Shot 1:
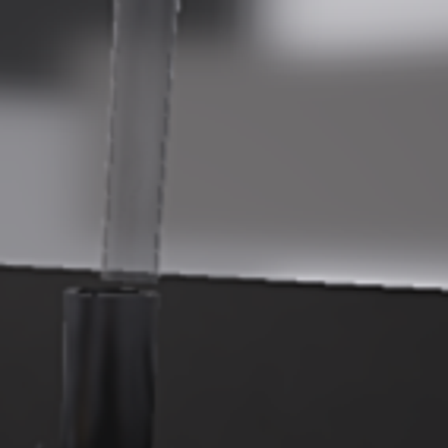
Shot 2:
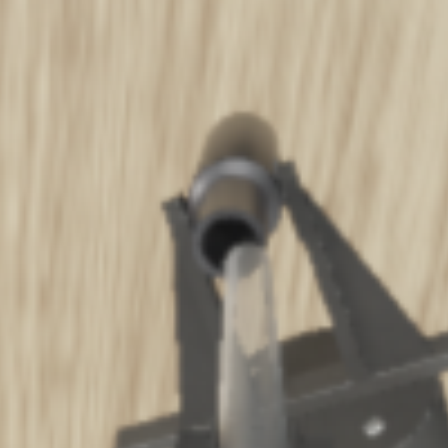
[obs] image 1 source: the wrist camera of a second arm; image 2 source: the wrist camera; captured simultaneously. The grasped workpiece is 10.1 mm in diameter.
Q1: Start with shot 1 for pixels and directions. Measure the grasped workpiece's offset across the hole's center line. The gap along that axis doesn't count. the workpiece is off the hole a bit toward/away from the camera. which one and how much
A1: toward, 5 mm
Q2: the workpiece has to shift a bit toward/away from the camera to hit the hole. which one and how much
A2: away, 5 mm
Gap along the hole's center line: 3 mm
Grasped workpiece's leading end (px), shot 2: (249, 265)
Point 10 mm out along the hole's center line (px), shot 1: (113, 236)
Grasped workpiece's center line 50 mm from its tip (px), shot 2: (250, 353)
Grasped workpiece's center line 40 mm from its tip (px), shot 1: (144, 34)
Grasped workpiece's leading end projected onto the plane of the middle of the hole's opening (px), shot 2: (249, 261)
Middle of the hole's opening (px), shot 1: (111, 292)
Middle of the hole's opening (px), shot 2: (229, 244)
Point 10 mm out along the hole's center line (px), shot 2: (227, 258)
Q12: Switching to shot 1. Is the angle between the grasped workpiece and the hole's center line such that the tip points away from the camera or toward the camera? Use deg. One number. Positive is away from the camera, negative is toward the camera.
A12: 0
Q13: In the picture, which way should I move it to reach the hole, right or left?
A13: left
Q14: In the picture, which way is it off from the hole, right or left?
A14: right
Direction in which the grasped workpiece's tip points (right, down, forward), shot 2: [-0.03, -0.36, 0.93]
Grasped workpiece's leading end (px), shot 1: (129, 279)
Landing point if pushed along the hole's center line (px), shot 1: (128, 295)
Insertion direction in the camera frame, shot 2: [0.00, -0.36, 0.93]
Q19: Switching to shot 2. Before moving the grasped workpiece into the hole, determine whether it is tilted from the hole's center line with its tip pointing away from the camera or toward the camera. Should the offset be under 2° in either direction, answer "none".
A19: none
